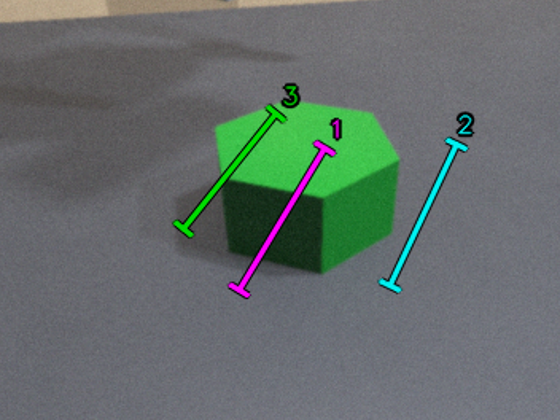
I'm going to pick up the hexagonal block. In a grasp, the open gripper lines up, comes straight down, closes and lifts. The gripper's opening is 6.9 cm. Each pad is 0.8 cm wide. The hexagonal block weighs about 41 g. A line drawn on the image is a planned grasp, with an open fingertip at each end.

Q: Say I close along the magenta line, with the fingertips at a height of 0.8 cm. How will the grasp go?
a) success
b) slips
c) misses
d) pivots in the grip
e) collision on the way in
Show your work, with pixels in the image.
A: Open fingertips: [239, 290] and [324, 148]
Way in: clear.
The fingers overlap it by 1.6 cm from their tips.
Width at the pads: 4.5 cm
Once gripped, the pads press on it head-on.
Weight: about 41 g
Center of mass: [303, 180], 0.1 cm horizontally from the middle of where it's gripped
The pads can hold that.
Answer: a
